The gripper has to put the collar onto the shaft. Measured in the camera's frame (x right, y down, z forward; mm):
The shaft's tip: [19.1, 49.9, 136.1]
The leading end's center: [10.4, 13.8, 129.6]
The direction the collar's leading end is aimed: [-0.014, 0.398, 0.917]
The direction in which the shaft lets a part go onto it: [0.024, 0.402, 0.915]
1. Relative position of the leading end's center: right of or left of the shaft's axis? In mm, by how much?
left, 8.2 mm
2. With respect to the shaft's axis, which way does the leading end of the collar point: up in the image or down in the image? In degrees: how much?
up, 0.2°
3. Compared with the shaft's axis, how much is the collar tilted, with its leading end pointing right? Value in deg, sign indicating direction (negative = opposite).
-2.1
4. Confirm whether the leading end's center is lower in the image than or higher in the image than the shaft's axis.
higher
